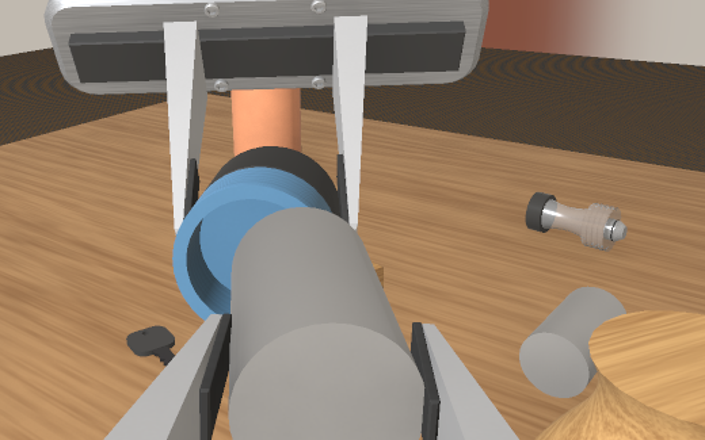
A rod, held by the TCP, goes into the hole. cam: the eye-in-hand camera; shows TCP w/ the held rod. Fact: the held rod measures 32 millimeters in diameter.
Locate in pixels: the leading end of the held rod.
(300, 272)
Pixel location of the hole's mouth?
(253, 264)
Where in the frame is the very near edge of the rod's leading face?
(319, 209)
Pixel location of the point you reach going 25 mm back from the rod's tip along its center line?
(310, 323)
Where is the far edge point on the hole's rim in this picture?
(236, 323)
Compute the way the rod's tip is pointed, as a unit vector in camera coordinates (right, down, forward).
[-0.07, -0.27, 0.96]
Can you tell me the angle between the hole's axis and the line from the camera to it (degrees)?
23.8
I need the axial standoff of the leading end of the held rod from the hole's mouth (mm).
2.7
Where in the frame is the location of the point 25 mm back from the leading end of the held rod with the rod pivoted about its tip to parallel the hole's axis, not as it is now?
(290, 321)
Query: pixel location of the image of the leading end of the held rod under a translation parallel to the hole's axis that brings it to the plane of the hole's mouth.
(301, 267)
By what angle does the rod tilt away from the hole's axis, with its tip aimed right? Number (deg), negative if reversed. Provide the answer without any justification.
-9.3
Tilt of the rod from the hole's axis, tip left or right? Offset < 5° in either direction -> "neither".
left
